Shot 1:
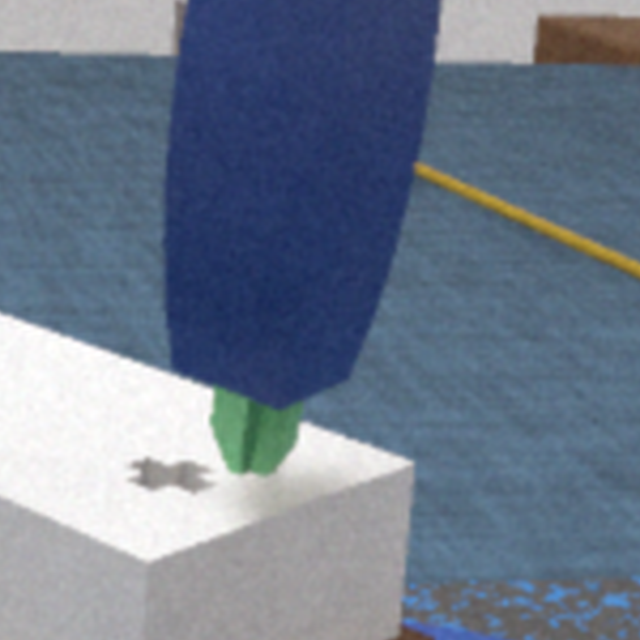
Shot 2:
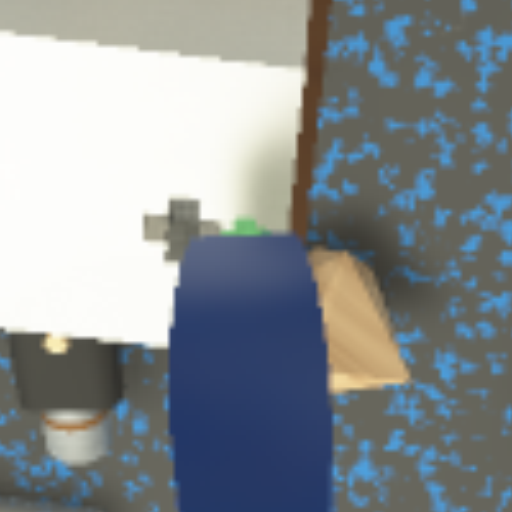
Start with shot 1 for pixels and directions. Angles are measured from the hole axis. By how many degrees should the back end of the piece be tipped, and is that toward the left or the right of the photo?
4°, toward the left.
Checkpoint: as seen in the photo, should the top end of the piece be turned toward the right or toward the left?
left
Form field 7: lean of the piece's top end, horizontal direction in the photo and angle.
Right, 4°
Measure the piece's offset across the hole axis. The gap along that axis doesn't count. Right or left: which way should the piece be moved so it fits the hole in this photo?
left
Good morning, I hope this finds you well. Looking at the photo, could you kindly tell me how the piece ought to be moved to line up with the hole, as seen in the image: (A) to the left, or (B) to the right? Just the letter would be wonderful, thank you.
A
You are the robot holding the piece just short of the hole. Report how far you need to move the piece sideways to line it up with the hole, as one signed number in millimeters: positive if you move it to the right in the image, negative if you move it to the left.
-5 mm
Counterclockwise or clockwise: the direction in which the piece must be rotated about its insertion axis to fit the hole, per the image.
clockwise
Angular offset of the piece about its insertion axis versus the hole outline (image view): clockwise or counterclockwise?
counterclockwise
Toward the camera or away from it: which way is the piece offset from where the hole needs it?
Toward
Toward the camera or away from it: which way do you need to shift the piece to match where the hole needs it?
Away
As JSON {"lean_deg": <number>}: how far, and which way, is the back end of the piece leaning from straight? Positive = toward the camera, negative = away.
{"lean_deg": 3}
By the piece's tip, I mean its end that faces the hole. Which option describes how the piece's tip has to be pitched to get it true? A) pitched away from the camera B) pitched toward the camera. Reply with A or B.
B
